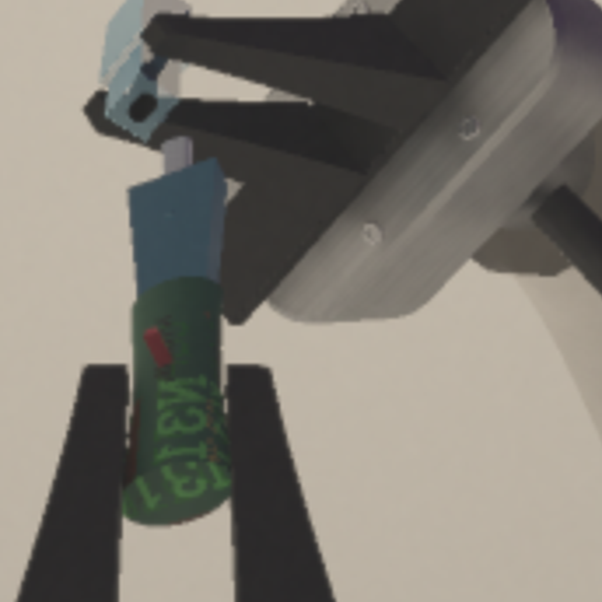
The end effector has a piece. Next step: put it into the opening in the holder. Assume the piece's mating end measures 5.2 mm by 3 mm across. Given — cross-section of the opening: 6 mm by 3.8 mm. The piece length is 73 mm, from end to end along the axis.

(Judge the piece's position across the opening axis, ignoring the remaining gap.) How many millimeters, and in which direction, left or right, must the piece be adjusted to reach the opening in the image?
6.2 mm, left
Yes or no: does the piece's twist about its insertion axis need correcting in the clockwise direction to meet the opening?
No
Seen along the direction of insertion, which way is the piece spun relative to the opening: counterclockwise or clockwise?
It's spun clockwise.
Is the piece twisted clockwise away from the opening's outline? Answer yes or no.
Yes
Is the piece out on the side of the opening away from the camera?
Yes
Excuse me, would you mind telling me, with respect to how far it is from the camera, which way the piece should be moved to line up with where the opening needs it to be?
Nearer the camera
